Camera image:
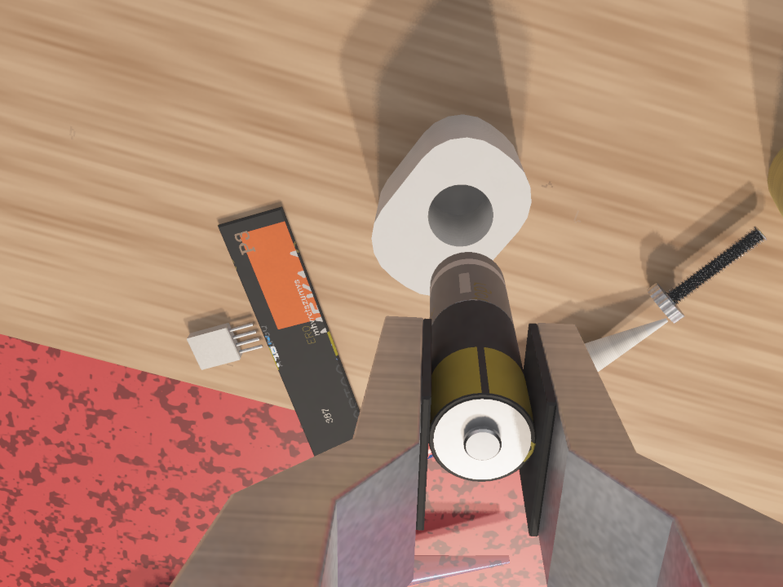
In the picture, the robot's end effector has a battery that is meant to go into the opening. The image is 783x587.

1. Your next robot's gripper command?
It's lined up and straight, so slide it straight in.
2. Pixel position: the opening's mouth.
(460, 216)
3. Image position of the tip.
(467, 285)
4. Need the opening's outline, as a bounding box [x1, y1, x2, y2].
[427, 184, 493, 246]
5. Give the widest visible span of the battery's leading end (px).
75 px
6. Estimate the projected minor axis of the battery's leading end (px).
67 px
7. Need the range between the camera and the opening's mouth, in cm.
18.5 cm
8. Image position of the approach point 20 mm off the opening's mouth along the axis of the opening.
(463, 245)
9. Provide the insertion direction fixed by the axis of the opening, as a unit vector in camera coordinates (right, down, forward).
[0.05, -0.41, 0.91]
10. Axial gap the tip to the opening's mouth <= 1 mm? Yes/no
no
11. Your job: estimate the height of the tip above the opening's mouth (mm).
41 mm
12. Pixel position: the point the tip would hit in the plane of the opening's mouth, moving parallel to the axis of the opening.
(460, 217)
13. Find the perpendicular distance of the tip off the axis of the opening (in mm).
0 mm
